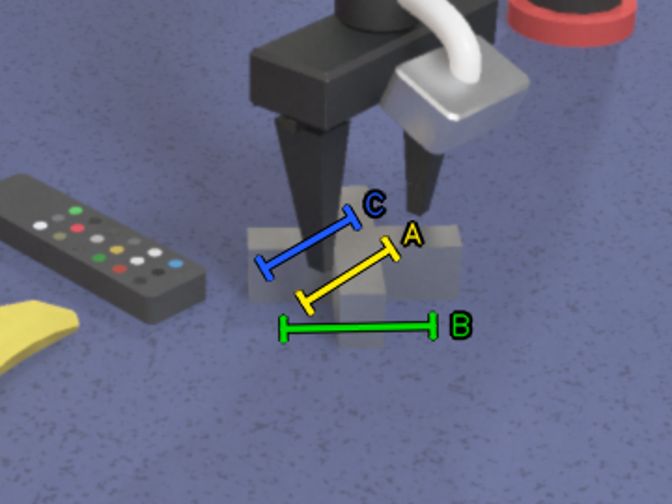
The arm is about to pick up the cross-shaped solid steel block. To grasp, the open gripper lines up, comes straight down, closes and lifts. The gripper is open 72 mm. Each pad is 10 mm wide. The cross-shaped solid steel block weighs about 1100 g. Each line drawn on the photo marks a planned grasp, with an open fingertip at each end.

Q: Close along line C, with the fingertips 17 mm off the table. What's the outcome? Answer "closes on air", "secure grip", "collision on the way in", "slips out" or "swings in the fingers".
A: collision on the way in
